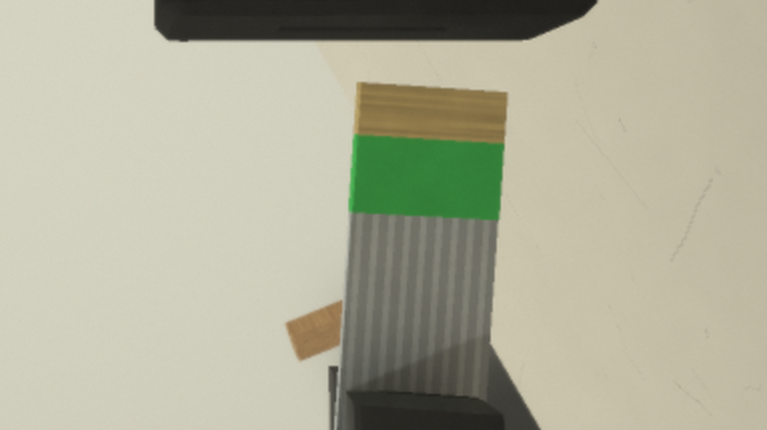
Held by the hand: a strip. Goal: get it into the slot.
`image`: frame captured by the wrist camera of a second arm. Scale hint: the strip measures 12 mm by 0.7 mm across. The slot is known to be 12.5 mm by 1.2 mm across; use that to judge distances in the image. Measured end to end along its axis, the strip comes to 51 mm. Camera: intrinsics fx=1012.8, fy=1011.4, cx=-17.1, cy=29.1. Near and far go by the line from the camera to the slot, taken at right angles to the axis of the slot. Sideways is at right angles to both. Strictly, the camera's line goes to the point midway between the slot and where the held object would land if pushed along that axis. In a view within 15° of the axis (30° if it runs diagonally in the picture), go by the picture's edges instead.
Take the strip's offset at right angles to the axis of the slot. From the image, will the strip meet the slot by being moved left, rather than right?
Yes
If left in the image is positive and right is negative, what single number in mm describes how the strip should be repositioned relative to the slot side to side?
+4.7 mm
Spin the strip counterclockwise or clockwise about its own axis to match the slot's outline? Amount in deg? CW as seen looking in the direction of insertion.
Counterclockwise, 13.4°
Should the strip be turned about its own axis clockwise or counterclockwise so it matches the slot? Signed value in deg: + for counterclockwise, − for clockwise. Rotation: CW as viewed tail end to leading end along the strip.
13.4
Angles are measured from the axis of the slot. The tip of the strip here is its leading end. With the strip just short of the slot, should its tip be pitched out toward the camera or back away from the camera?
Back away from the camera
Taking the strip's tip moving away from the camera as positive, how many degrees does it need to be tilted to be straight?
8.6°
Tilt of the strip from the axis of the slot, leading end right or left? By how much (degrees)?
Right, 6.8°
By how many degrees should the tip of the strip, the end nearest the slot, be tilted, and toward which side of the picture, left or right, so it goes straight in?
6.8° to the left
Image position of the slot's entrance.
[364, 29]
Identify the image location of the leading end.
[432, 87]
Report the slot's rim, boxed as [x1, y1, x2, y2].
[281, 27, 449, 30]
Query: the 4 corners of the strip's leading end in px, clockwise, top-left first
[356, 81], [502, 91], [508, 92], [361, 82]
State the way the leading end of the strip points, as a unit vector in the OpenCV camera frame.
[0.07, -1.00, 0.01]
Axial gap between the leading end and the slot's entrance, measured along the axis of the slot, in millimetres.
4.6 mm
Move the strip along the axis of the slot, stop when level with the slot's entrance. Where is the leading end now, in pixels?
[428, 28]
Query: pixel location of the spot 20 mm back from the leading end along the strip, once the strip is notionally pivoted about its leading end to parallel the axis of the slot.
[450, 355]
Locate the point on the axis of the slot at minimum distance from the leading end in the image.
[367, 87]
